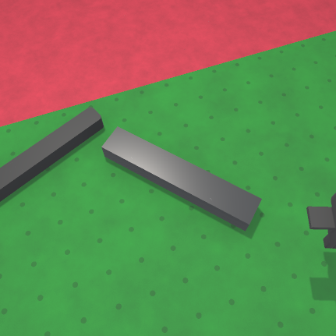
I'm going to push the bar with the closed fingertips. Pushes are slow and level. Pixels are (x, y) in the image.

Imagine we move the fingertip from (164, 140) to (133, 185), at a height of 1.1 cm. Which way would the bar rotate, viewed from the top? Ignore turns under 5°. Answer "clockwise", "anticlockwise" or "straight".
anticlockwise

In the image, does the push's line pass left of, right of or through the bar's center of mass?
Left of it

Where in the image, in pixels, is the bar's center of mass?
(178, 176)

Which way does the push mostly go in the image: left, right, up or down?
down
